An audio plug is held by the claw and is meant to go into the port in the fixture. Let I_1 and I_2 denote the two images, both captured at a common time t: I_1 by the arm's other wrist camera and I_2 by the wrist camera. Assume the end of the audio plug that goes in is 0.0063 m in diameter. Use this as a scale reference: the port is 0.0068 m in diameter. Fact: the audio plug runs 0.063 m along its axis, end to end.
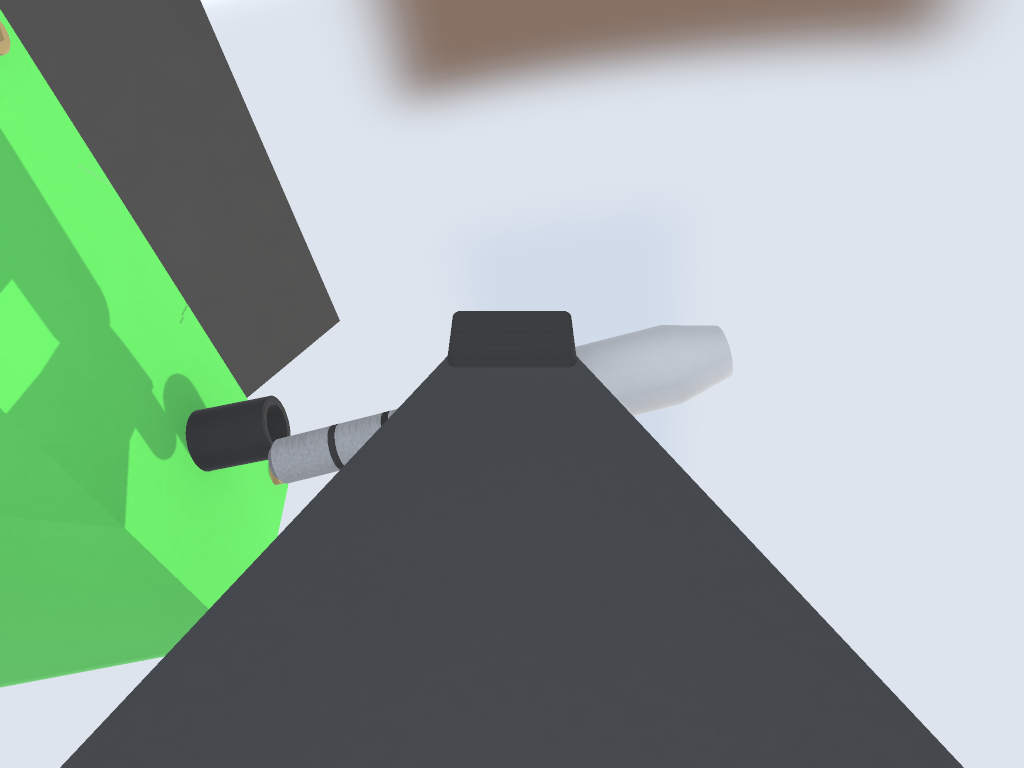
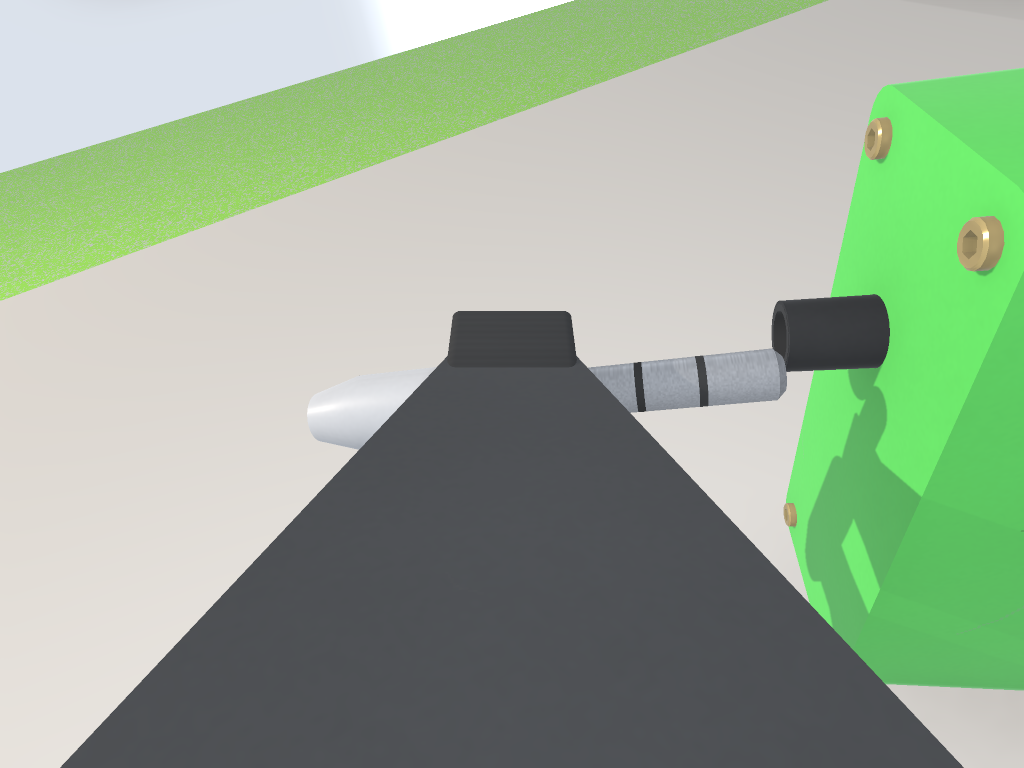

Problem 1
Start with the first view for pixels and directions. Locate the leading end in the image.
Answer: x=276, y=462
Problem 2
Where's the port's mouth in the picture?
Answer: x=277, y=426
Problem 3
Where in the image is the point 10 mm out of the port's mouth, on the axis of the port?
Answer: x=342, y=413
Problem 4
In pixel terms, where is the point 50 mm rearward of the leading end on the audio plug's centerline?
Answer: x=628, y=375
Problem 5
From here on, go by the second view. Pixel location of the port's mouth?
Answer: x=780, y=336
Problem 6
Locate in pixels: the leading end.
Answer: x=782, y=373
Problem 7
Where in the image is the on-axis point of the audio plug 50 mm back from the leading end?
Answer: x=401, y=409
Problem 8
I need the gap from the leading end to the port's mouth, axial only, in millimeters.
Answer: 1.3 mm
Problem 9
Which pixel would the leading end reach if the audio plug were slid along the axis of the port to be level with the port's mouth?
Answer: x=793, y=373
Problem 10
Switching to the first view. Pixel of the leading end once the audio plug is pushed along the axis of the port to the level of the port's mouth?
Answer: x=267, y=464
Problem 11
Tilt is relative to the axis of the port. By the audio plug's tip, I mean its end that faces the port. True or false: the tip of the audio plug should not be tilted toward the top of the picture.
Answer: False
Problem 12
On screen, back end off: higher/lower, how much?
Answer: Higher, 3°
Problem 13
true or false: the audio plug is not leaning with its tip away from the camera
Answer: false
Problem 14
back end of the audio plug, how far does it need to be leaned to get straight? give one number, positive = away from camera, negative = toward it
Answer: +3°
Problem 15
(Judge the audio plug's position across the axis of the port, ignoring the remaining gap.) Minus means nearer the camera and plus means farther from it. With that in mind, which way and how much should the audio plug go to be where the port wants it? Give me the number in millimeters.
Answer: +5.4 mm
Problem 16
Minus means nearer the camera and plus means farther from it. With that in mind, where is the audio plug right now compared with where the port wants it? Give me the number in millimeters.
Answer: -5.4 mm
